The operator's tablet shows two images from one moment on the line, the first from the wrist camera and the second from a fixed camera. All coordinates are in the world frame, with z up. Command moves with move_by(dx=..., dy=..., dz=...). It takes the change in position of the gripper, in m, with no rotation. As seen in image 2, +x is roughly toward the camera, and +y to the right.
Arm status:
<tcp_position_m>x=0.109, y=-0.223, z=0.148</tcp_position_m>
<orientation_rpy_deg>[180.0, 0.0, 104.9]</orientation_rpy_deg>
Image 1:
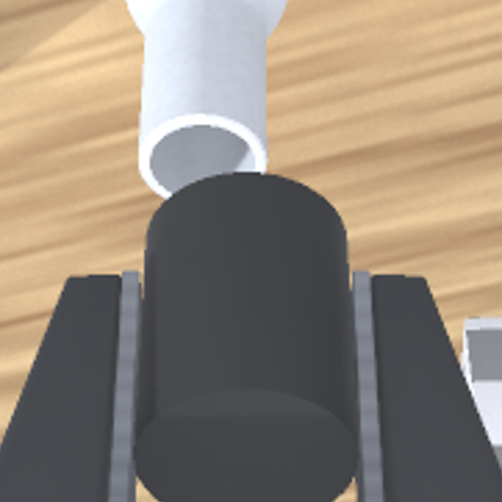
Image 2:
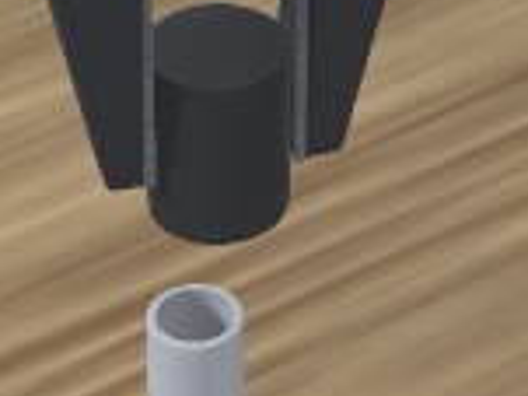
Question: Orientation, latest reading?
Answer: [180.0, 0.0, 104.9]

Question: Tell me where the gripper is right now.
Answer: x=0.109, y=-0.223, z=0.148
